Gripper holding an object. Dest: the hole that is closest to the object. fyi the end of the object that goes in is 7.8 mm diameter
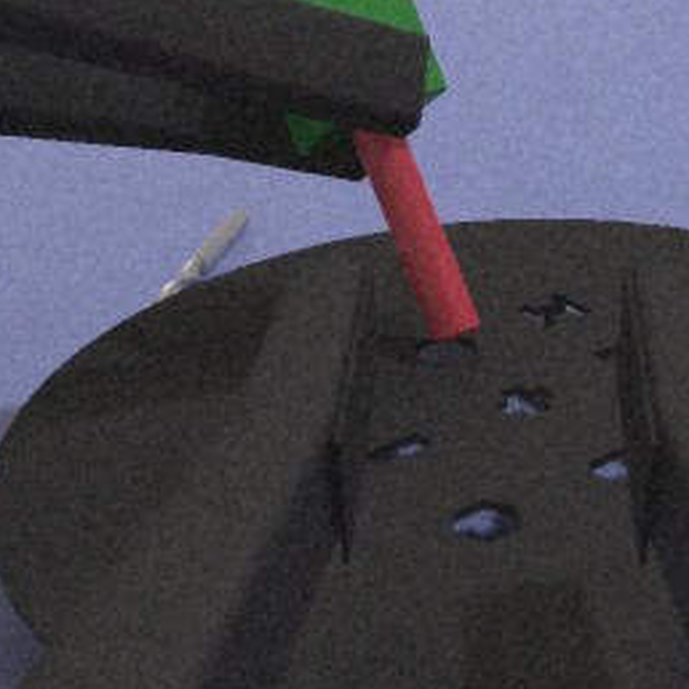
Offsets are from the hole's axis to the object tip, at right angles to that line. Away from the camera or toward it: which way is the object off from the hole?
toward
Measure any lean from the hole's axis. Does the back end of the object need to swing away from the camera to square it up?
No
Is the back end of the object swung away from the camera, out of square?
Yes
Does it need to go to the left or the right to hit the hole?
left
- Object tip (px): (459, 336)
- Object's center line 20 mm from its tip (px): (411, 219)
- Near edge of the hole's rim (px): (444, 361)
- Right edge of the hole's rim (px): (474, 345)
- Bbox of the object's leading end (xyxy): [439, 329, 478, 344]
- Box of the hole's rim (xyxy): [413, 333, 474, 361]
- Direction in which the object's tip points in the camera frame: [0.37, 0.93, 0.06]
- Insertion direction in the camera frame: [0.03, 0.88, 0.47]
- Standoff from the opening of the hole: 3.2 mm
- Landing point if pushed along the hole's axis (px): (460, 354)
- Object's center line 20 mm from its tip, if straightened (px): (451, 218)
